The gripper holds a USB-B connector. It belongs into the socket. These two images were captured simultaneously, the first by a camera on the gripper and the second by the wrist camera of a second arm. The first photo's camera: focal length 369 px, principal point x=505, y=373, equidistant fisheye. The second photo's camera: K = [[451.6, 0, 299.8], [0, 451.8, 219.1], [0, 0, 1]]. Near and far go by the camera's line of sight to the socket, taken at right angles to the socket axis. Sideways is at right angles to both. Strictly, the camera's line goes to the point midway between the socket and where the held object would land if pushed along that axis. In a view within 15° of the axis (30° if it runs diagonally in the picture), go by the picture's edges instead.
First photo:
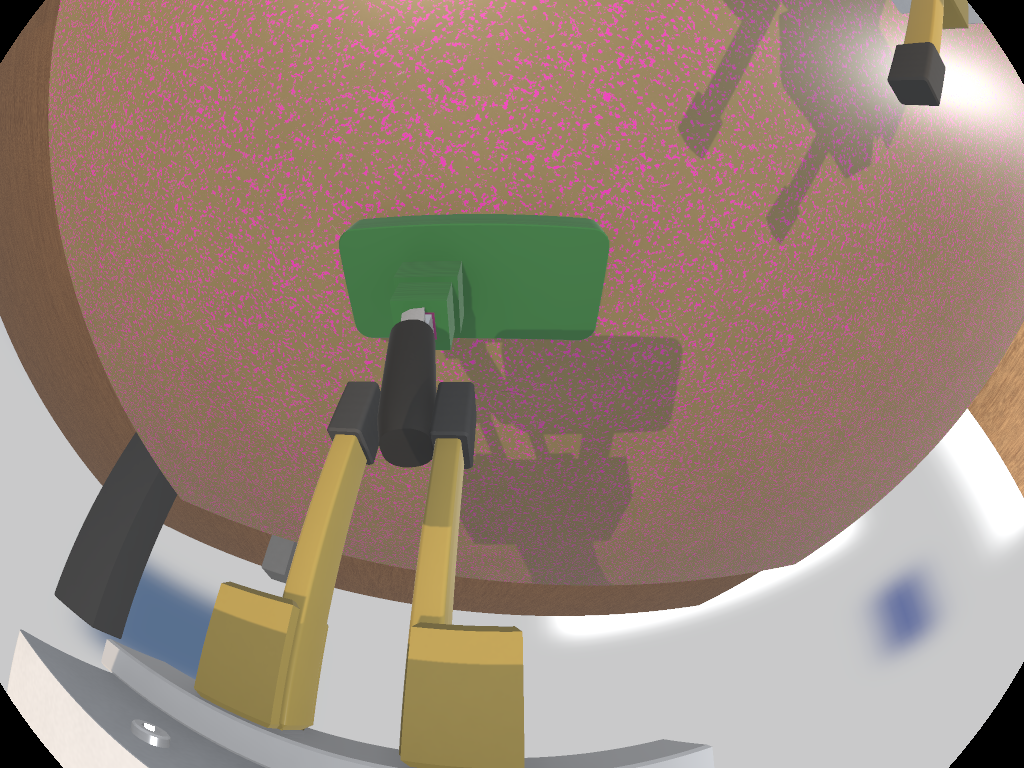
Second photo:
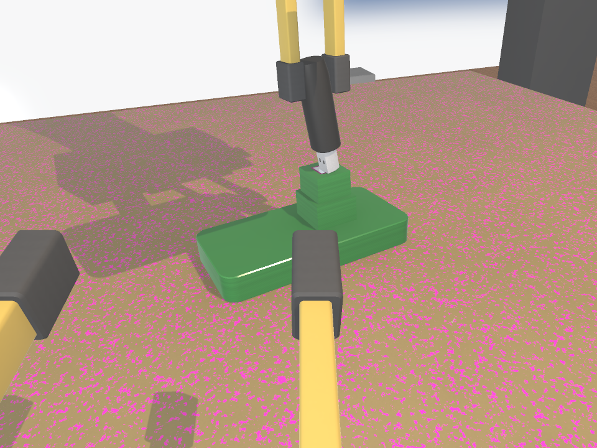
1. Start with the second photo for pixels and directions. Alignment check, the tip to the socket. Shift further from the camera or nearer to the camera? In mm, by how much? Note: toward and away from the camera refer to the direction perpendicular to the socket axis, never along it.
further, 2 mm

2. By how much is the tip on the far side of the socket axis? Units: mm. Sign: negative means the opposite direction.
-2

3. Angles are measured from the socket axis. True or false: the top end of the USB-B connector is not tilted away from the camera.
True

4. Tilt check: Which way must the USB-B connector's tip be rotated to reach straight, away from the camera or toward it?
The tip must be rotated 5.0° toward the camera.

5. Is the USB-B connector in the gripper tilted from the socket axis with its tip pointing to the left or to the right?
right

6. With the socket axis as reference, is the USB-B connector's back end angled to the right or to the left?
left

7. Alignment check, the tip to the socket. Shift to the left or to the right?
left

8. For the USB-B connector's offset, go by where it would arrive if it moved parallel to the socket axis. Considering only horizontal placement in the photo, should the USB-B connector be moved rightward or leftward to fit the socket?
It should be moved leftward.
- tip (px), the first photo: x=414, y=319
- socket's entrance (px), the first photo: x=420, y=326
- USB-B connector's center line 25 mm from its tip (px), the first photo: x=410, y=367
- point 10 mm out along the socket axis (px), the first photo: x=414, y=344
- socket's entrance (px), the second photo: x=324, y=168
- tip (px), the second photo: x=330, y=168
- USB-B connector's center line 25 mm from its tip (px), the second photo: x=321, y=120
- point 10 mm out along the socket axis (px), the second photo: x=323, y=149
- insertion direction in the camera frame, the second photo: [0.07, 0.88, 0.48]
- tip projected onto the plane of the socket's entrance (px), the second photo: x=330, y=170
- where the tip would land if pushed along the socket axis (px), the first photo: x=414, y=318

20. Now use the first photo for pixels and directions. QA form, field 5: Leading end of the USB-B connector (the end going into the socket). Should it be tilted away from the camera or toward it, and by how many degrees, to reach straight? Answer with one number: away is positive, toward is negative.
-4.2°

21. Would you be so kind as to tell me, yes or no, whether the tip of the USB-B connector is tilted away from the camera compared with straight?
Yes
